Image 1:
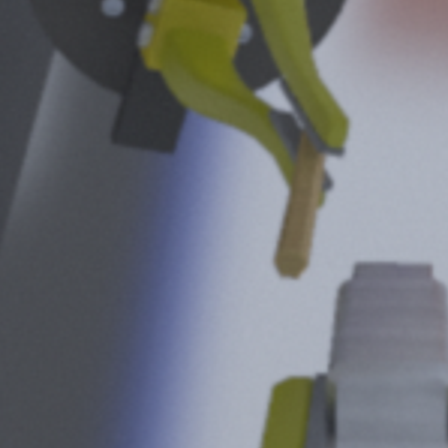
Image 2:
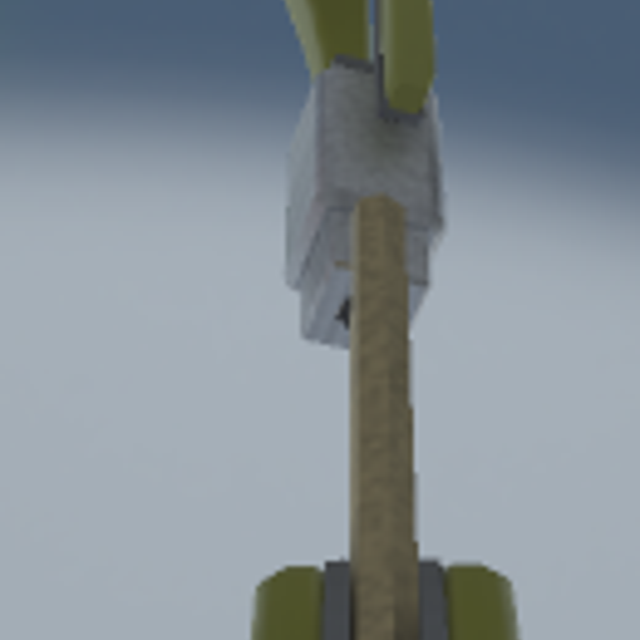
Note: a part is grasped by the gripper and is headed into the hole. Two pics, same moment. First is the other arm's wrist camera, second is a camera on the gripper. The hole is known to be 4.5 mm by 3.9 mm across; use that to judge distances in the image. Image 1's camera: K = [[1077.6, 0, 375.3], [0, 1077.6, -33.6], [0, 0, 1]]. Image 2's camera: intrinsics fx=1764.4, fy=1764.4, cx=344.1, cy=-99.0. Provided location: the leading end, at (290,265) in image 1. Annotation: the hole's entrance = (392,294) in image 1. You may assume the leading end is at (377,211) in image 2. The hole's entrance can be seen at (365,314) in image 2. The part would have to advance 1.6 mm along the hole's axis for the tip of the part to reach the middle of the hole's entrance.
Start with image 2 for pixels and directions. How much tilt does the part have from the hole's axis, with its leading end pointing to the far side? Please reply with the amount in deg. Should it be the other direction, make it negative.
0
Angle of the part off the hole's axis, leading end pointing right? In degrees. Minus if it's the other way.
0
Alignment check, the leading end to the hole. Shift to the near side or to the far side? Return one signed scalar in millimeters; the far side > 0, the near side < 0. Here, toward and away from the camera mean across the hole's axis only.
11.9
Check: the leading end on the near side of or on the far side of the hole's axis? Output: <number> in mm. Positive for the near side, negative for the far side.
11.9
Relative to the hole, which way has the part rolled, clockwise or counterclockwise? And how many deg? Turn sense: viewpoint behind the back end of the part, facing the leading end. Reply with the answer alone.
Counterclockwise, 5 degrees
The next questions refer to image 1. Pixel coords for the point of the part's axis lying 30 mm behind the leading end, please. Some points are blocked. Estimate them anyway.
(309,165)
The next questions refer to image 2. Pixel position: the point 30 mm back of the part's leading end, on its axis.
(383,548)
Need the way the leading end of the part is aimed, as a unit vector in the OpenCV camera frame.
[0.00, -0.52, 0.86]
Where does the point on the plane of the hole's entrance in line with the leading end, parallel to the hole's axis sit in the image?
(377,197)
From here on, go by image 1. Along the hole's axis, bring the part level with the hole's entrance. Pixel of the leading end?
(289,271)
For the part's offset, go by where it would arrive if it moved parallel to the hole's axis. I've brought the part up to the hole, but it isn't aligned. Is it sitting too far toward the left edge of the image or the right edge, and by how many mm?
The left edge, 11.9 mm
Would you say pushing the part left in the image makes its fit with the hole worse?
Yes
